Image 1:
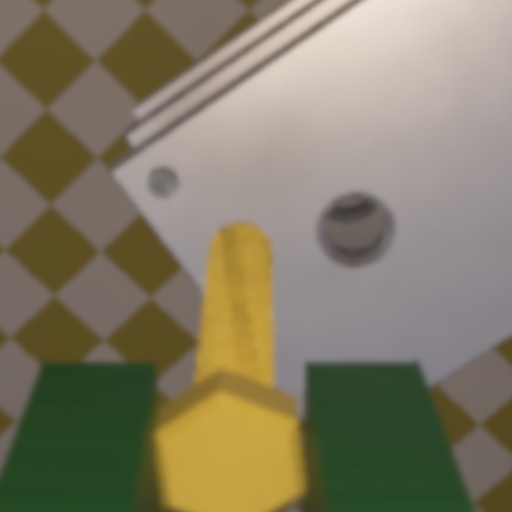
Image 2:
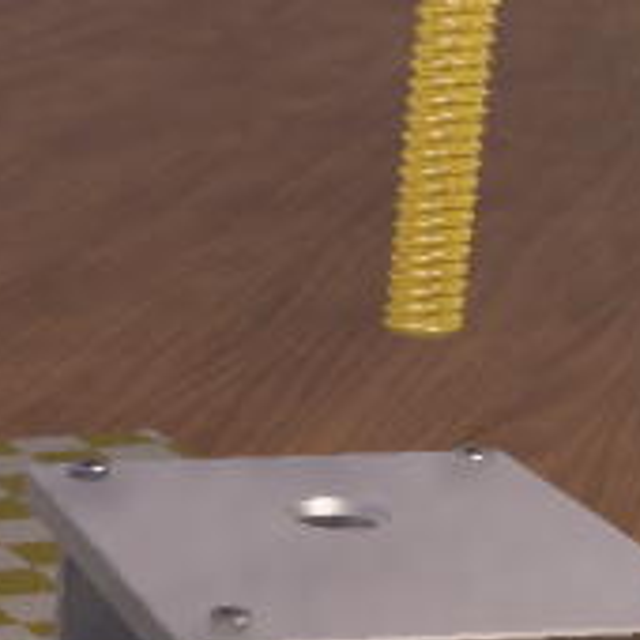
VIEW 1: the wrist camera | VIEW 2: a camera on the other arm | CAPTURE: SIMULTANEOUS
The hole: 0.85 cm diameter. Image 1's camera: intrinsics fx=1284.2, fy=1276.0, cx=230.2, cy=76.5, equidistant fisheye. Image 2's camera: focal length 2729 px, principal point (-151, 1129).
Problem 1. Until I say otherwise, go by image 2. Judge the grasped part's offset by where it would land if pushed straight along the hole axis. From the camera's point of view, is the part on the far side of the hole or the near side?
The far side
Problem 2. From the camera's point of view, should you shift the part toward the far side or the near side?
The near side
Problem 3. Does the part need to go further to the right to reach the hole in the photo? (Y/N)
N
